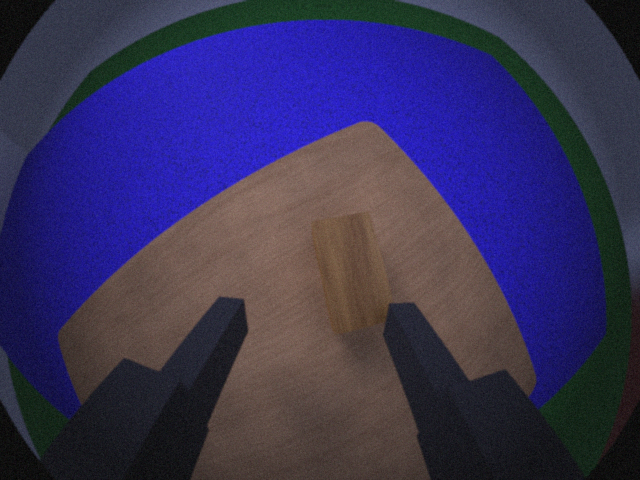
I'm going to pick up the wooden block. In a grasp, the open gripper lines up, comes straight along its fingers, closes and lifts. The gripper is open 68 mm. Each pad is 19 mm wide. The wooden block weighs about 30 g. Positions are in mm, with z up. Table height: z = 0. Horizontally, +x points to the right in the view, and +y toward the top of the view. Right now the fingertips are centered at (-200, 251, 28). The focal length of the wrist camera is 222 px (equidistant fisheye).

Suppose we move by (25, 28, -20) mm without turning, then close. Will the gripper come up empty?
No.

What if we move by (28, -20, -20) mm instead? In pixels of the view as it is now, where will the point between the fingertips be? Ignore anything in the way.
(364, 348)
